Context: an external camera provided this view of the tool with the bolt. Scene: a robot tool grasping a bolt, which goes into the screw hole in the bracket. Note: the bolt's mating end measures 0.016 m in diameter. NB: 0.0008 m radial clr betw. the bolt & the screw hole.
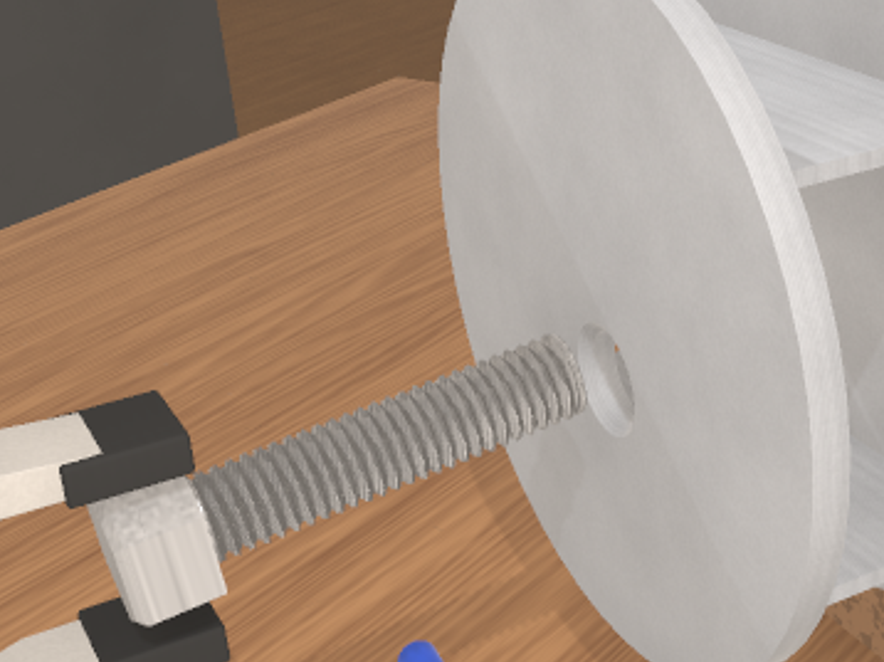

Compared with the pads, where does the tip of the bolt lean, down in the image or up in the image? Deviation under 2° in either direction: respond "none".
Up
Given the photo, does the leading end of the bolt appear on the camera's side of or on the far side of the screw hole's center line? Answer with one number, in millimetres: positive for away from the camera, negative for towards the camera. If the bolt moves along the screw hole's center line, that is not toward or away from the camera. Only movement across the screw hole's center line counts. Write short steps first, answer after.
Tip at (567, 373), screw hole at (605, 380)
Gap along the axis ≈ 5.9 mm
Pushed straight in, it lands at (595, 364)
Its miss has a component of 4.3 px away from the camera
Scale that way ≈ 2.17 px/mm
Offset = 4.3 / 2.17 = 2.0 mm
So: 2.0
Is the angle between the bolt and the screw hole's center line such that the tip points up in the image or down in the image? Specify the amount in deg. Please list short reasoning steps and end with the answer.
Tip at (567, 373)
50 mm back along its center line: (303, 478)
If it were straight, that would be at (298, 453)
The difference has a component of 25.2 px down in the image
At about 6.0 px/mm, that's 25.2 / 6.0 = 4.2 mm
Its tail end leans asin(4.2 / 50) = 5° that way, so its tip points up in the image
So: 5° up
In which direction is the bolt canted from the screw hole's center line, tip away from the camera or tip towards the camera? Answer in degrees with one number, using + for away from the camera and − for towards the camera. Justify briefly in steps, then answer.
Tip at (567, 373)
50 mm back along its center line: (303, 478)
If it were straight, that would be at (298, 453)
The difference has a component of 3.9 px away from the camera
At about 1.38 px/mm, that's 3.9 / 1.38 = 2.8 mm
Its tail end leans asin(2.8 / 50) = 3° that way, so its tip points towards the camera
So: -3
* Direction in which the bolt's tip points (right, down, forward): [0.85, -0.32, 0.42]
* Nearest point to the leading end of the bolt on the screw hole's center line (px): (576, 389)
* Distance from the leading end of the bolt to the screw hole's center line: 3.8 mm
